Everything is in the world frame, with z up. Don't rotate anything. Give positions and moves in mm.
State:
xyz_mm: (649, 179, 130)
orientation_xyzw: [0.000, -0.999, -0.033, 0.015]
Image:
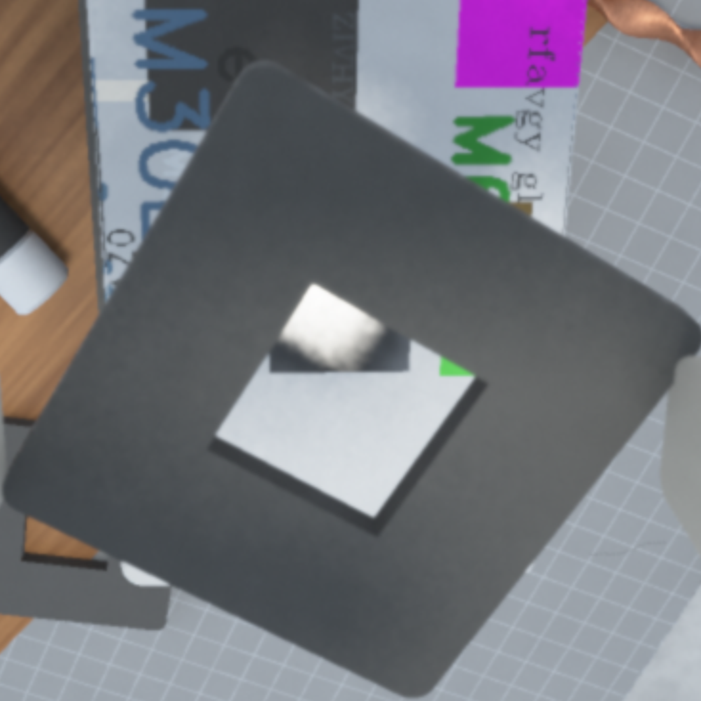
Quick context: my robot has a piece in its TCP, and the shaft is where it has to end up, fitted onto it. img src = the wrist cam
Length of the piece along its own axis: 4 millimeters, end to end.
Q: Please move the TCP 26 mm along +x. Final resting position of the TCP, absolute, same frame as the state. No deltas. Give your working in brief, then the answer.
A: Now at (649, 179, 130)
Move by (26, 0, 0)
x: 649 + 26 = 675
y: 179 + 0 = 179
z: 130 + 0 = 130
=> (675, 179, 130)
